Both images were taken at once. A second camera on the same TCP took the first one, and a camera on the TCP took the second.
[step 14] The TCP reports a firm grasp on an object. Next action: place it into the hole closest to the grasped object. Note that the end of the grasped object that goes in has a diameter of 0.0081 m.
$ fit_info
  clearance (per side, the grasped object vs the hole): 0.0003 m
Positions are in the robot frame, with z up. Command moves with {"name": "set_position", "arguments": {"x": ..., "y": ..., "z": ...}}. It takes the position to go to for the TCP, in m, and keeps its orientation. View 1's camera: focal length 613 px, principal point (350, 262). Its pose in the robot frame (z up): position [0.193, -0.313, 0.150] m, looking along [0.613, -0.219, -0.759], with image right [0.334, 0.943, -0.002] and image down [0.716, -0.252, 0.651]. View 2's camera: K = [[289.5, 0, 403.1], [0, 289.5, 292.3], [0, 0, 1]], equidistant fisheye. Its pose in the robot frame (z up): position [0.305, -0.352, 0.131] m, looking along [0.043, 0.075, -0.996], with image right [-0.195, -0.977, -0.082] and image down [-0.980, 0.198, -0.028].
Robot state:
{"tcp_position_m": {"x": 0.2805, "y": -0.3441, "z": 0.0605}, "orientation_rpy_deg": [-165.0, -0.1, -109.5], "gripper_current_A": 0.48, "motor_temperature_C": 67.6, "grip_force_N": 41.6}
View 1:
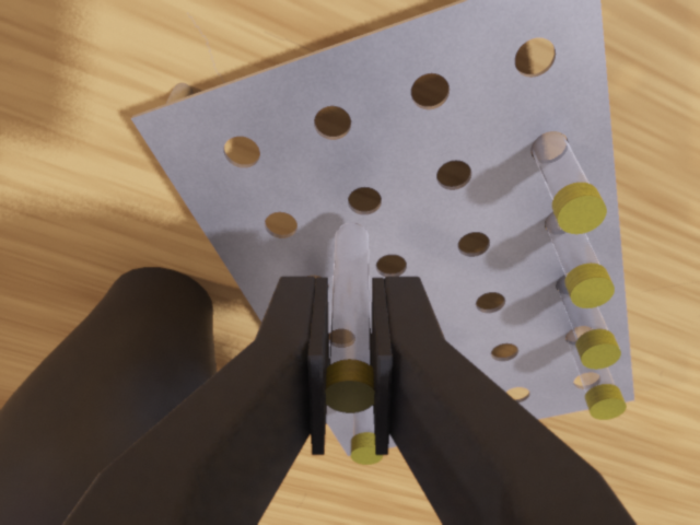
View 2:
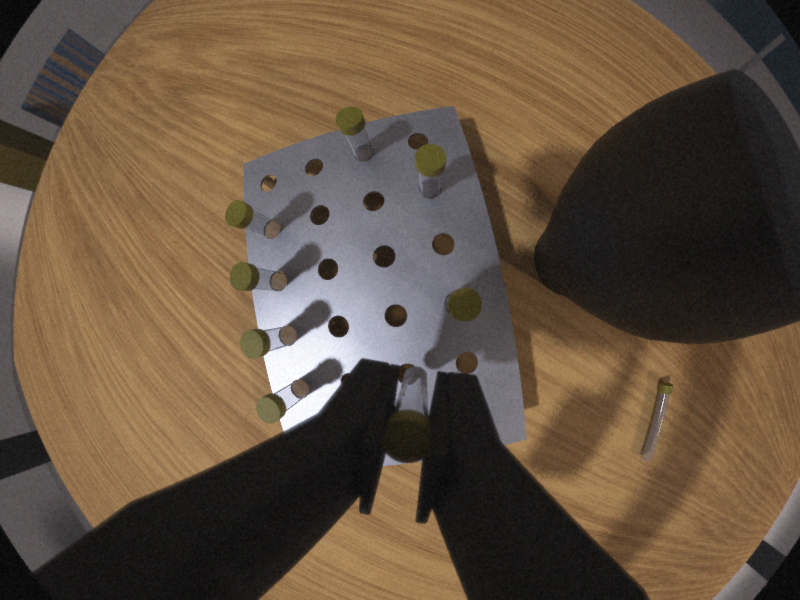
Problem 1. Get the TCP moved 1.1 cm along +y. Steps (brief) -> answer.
Now at {"x": 0.2805, "y": -0.3441, "z": 0.0605}
Move by {"x": 0.0000, "y": 0.0110, "z": 0.0000}
x: 0.2805 + 0.0000 = 0.2805
y: -0.3441 + 0.0110 = -0.3331
z: 0.0605 + 0.0000 = 0.0605
Answer: {"name": "set_position", "arguments": {"x": 0.2805, "y": -0.3331, "z": 0.0605}}
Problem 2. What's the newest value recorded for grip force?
41.6 N
